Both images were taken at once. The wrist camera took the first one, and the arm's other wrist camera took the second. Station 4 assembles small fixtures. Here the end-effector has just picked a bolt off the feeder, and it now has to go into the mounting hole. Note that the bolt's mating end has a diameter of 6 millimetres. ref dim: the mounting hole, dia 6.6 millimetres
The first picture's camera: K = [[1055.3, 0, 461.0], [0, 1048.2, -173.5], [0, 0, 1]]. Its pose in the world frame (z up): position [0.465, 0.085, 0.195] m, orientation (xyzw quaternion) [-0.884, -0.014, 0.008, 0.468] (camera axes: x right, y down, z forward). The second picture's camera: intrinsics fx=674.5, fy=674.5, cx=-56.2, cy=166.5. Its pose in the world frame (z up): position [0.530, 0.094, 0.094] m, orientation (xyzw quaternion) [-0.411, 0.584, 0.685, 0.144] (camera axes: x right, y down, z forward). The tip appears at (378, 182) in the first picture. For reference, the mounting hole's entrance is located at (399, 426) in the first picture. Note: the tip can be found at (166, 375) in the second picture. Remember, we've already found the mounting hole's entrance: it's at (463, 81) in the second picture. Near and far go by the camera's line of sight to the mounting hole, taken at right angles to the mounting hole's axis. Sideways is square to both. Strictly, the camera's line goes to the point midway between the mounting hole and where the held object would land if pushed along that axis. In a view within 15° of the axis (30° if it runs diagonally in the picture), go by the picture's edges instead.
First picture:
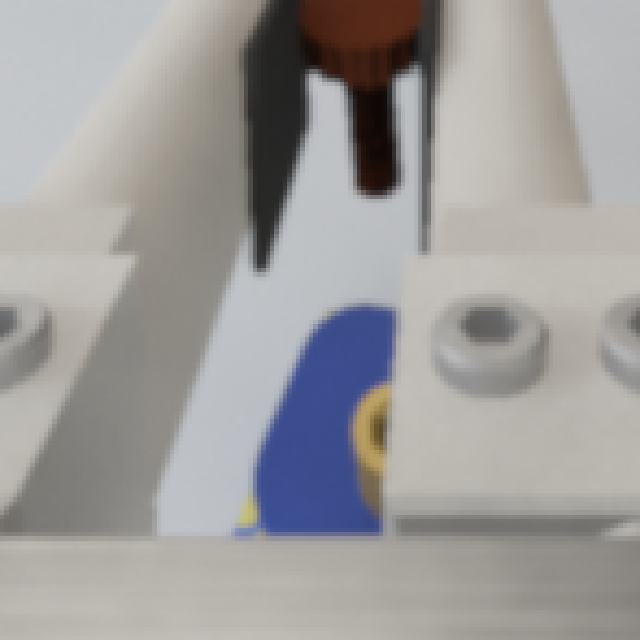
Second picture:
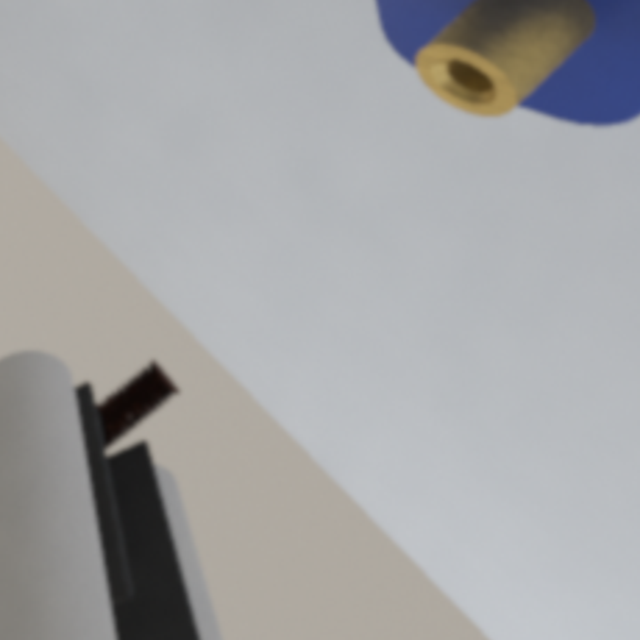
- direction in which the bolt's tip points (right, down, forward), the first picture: [0.03, 0.90, 0.44]
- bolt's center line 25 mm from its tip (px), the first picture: (363, 11)
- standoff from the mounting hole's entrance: 60.5 mm
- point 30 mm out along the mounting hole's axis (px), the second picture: (314, 223)
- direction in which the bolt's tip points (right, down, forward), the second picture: [0.74, -0.66, -0.12]
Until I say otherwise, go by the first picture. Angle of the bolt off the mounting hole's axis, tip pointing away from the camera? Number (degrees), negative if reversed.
-8
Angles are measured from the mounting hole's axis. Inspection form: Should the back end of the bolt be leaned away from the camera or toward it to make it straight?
The back end should be leaned 8° toward the camera.
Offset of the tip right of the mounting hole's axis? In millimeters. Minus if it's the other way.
-0.6
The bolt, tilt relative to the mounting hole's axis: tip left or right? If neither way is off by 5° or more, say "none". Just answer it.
none
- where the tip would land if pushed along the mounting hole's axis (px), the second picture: (472, 85)
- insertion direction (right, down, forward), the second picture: [0.73, -0.68, 0.02]
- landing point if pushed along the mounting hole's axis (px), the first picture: (395, 435)
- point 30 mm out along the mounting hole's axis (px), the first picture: (391, 316)
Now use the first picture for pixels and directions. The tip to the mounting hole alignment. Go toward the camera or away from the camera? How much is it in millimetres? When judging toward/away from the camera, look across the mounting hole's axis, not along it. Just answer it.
away, 1.2 mm
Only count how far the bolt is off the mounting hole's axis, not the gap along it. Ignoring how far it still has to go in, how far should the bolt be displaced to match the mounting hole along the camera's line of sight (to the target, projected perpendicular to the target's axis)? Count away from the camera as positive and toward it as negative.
+1.2 mm
